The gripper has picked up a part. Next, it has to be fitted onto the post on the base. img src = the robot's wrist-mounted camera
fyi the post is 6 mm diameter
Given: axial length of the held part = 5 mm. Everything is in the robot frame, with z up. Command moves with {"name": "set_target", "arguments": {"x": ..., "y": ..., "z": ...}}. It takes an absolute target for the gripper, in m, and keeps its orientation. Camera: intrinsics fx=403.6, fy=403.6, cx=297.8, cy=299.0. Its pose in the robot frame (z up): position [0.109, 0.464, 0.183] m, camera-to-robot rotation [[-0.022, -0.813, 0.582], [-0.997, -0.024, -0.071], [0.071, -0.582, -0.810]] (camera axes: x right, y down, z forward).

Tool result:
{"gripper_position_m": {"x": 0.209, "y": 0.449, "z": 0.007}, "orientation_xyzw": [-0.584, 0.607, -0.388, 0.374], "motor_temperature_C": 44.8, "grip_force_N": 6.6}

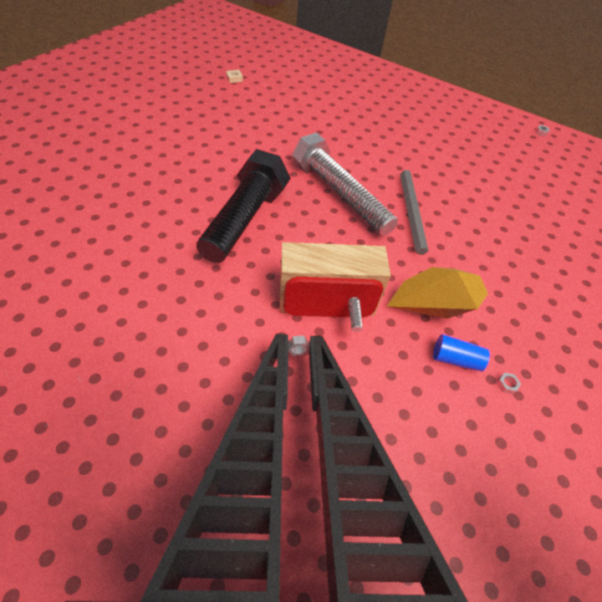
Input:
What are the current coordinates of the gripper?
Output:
{"x": 0.209, "y": 0.449, "z": 0.007}
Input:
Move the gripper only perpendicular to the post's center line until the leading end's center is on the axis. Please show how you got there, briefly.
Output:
Now at {"x": 0.209, "y": 0.449, "z": 0.007}
Move by {"x": 0.000, "y": -0.031, "z": -0.001}
x: 0.209 + 0.000 = 0.209
y: 0.449 - 0.031 = 0.418
z: 0.007 - 0.001 = 0.006
Answer: {"name": "set_target", "arguments": {"x": 0.209, "y": 0.418, "z": 0.006}}
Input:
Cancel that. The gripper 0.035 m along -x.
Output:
{"name": "set_target", "arguments": {"x": 0.174, "y": 0.449, "z": 0.007}}
